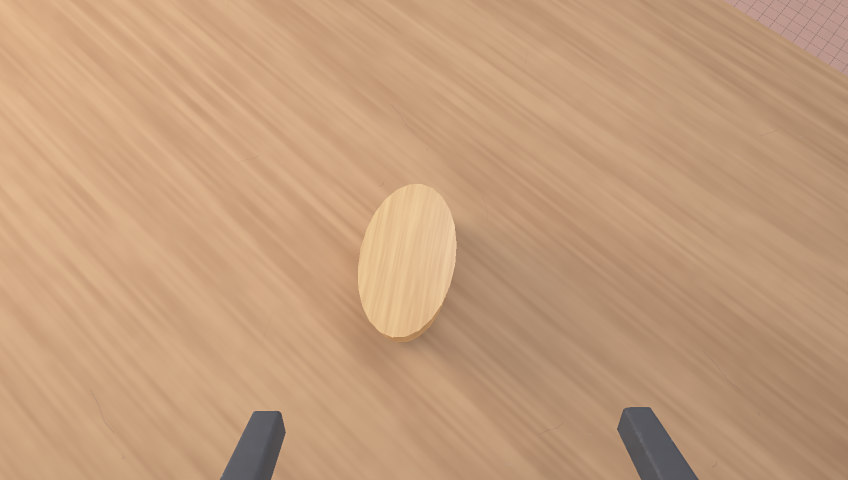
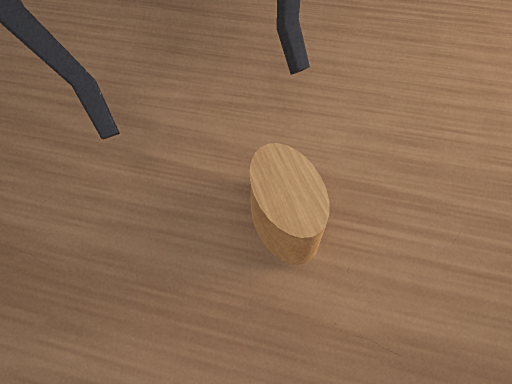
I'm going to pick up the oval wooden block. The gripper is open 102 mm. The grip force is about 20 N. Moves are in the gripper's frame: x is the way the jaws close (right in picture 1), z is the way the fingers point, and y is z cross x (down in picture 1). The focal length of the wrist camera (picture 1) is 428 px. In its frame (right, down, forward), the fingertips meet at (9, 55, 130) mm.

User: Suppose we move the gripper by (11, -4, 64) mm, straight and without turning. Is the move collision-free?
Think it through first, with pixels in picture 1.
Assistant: Path of the gripper's tip: (452, 421) to (466, 288)
Height above the table: 51 mm to 9 mm
Nothing is in the way.
Answer: Yes.

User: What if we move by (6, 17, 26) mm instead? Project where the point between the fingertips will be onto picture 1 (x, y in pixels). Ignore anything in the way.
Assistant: (463, 391)

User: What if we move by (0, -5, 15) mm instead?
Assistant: (449, 370)

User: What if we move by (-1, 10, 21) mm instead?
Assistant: (444, 390)
